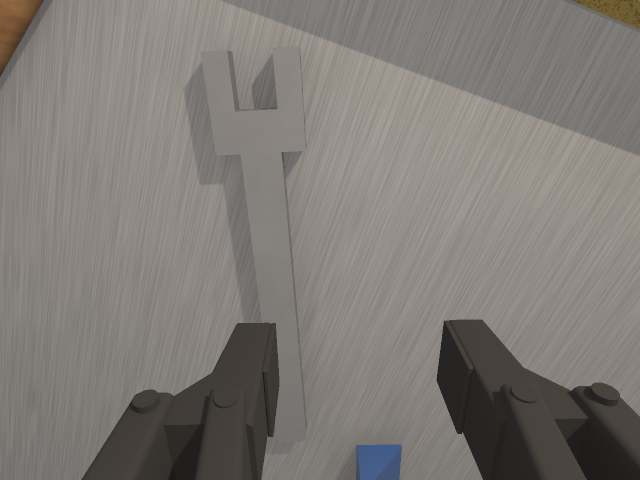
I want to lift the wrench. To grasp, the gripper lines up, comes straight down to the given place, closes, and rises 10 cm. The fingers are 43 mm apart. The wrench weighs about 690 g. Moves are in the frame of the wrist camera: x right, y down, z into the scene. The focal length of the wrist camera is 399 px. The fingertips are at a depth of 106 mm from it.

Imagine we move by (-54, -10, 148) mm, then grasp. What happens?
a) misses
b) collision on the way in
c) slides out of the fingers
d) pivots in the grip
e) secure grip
b

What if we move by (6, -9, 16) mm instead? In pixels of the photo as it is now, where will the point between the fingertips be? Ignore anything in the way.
(371, 307)

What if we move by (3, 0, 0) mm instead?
(369, 352)

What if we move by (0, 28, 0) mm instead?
(358, 458)

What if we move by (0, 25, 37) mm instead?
(348, 393)
